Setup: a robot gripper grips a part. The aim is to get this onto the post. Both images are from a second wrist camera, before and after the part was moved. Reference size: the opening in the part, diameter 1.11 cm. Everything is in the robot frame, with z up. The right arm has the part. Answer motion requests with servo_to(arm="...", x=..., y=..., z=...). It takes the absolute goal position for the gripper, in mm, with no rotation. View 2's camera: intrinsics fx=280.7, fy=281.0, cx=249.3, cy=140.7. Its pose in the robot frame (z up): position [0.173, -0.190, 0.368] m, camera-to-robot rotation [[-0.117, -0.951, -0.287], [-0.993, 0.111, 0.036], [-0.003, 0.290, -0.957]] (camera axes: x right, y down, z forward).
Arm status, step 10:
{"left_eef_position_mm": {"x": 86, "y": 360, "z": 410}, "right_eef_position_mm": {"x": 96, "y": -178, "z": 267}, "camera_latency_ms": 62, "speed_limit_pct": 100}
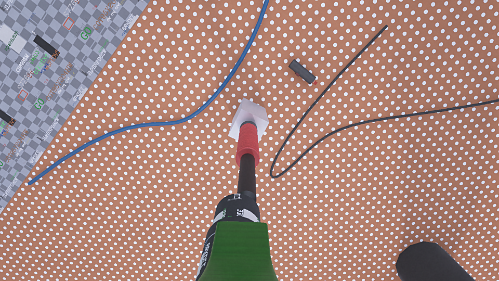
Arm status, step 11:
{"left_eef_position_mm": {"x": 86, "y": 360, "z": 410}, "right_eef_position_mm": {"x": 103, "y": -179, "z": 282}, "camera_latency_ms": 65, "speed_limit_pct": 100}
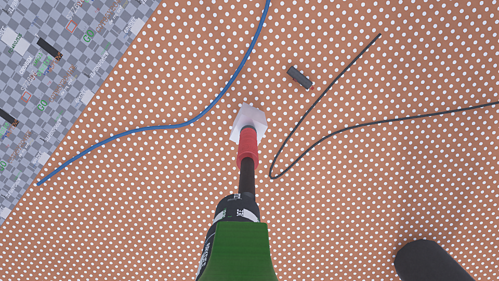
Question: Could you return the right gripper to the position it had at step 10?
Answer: servo_to(arm="right", x=96, y=-178, z=267)
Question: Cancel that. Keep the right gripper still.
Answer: servo_to(arm="right", x=103, y=-179, z=282)
